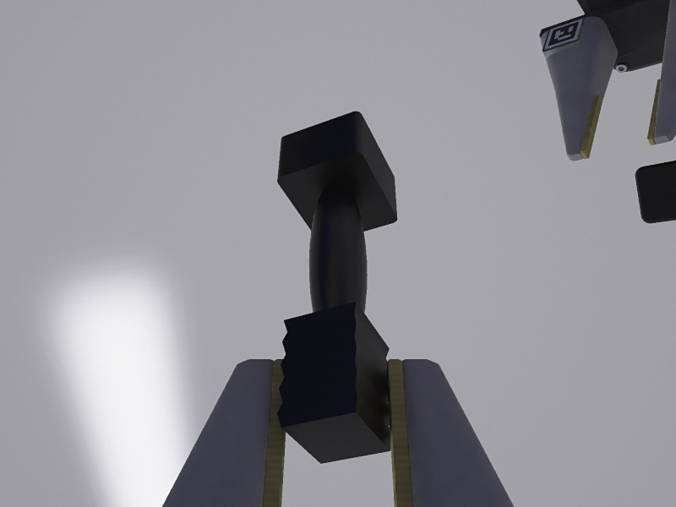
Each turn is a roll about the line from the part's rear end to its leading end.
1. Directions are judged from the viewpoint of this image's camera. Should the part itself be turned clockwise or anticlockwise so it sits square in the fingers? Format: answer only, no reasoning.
Clockwise
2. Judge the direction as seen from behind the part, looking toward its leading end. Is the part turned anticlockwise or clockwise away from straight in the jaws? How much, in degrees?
Anticlockwise, 24 degrees
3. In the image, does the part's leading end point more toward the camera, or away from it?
Away
